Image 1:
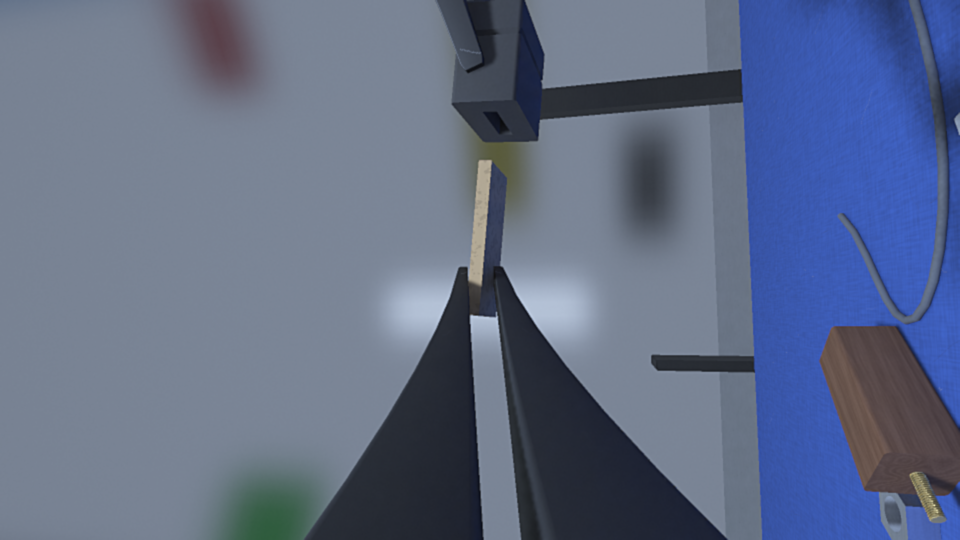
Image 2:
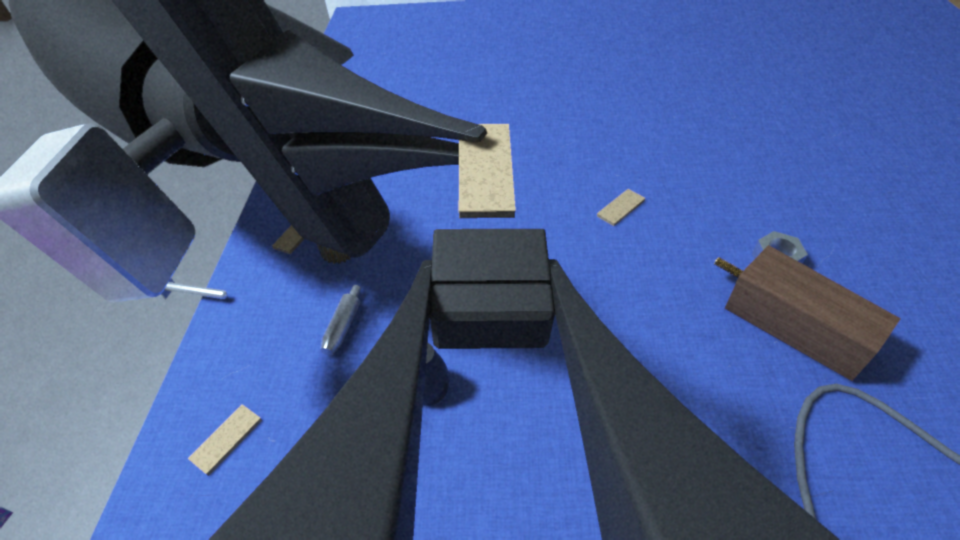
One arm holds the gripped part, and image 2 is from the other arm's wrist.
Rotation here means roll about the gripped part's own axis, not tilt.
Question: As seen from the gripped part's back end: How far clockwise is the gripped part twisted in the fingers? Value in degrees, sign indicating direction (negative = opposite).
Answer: -19
